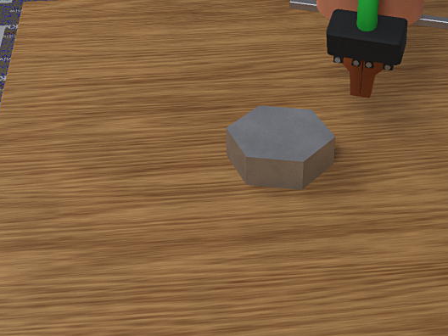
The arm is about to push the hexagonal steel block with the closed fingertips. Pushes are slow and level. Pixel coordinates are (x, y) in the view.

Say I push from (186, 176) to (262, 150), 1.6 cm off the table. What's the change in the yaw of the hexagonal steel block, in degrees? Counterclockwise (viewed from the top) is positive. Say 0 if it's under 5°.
0
